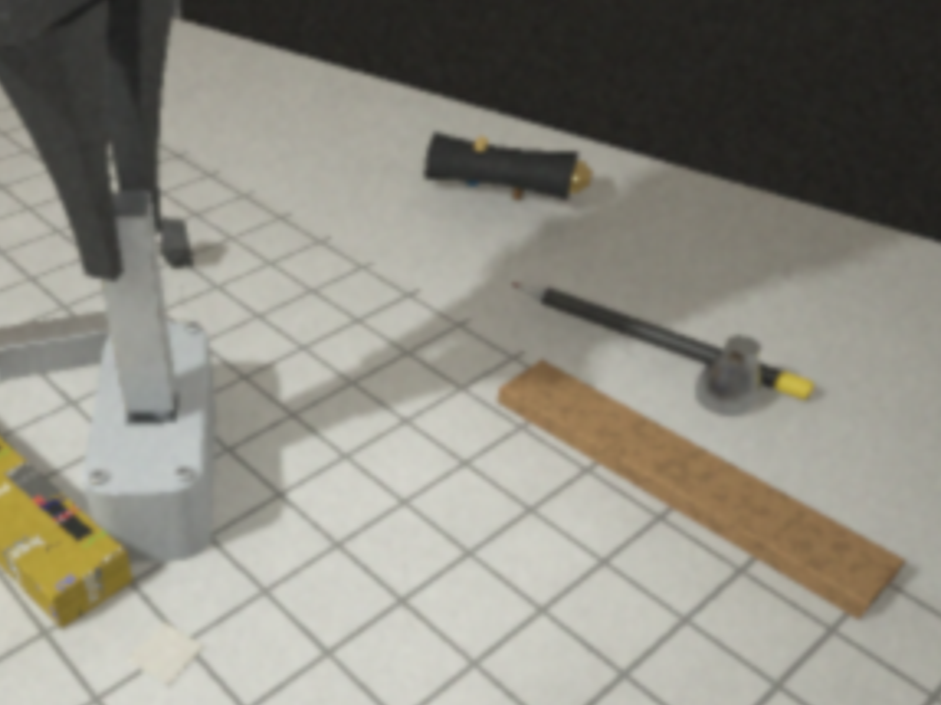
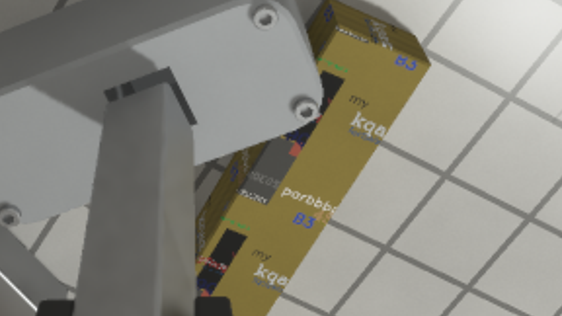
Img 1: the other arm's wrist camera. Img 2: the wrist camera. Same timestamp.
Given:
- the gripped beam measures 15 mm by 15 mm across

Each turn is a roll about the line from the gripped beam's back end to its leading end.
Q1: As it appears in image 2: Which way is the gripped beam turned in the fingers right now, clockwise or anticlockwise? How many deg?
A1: 22 degrees anticlockwise

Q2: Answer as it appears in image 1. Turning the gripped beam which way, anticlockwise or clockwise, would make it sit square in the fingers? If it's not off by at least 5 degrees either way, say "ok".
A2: clockwise

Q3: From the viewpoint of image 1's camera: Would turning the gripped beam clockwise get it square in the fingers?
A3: yes
